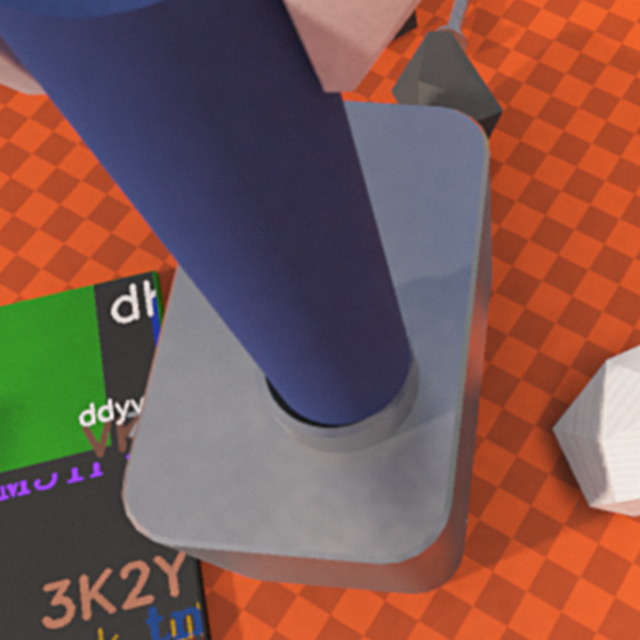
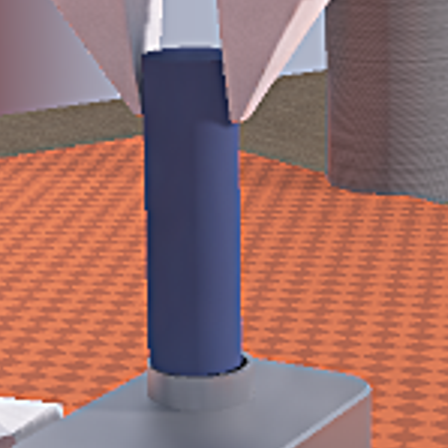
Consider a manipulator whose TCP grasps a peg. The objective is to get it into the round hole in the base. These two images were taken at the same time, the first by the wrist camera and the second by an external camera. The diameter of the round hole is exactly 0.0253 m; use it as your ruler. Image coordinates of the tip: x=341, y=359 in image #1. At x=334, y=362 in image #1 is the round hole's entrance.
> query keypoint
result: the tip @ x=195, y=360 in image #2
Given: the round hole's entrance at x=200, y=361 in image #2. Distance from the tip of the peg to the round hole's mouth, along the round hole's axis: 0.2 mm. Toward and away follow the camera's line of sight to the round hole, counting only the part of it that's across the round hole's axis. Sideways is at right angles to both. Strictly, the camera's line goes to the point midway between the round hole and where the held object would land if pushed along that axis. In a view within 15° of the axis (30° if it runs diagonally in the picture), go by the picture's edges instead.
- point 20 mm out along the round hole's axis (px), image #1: x=306, y=309
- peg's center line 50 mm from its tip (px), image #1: x=252, y=180
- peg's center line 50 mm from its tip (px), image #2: x=191, y=179
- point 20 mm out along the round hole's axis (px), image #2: x=199, y=289
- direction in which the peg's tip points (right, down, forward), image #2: [0.03, 0.98, 0.19]
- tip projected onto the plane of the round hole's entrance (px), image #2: x=195, y=361
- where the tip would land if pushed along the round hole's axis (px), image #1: x=342, y=359
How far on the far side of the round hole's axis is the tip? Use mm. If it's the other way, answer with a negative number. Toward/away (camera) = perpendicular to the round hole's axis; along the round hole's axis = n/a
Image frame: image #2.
0.1
